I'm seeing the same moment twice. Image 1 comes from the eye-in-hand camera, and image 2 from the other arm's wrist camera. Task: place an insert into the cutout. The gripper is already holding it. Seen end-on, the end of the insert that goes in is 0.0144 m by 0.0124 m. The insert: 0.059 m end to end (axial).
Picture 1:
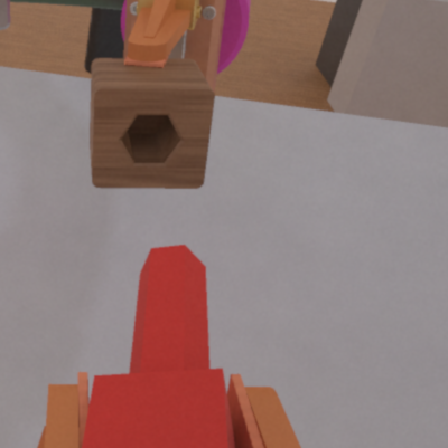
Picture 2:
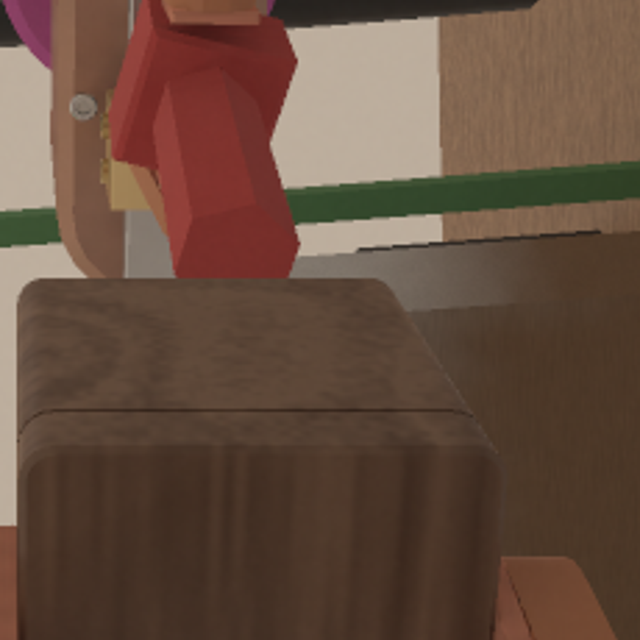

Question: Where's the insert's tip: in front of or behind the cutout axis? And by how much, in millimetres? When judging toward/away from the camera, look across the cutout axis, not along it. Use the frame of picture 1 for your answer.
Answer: behind, 9 mm
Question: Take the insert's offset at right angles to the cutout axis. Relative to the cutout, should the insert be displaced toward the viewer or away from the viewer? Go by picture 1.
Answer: Toward the viewer
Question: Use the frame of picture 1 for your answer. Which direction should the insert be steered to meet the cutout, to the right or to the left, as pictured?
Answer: It should be steered to the right.
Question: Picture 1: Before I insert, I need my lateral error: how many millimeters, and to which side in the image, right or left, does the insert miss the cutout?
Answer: 3 mm, left
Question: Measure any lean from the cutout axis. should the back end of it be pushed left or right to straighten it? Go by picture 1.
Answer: right
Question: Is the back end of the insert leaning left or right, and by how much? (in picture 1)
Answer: Left, 9°
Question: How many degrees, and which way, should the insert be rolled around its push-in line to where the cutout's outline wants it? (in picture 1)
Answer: 14° clockwise.
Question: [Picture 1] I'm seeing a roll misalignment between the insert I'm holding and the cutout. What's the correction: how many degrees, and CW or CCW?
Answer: 14° CW
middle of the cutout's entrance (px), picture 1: x=151, y=140
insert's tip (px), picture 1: x=172, y=269
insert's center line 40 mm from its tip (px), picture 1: x=167, y=409
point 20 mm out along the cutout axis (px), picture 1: x=159, y=171
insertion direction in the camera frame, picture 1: [0.01, -0.50, 0.87]
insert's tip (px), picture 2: x=236, y=259
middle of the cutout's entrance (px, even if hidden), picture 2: x=201, y=465
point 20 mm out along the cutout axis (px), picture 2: x=176, y=366
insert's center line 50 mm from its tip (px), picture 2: x=198, y=88
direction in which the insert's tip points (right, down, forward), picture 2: [-0.02, 0.40, -0.92]
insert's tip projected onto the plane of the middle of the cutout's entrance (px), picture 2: x=320, y=465
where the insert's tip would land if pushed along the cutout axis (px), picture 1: x=148, y=172
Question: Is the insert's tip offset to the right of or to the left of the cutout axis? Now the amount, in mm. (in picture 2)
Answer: right, 9 mm
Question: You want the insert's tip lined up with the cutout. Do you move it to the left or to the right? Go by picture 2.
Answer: left
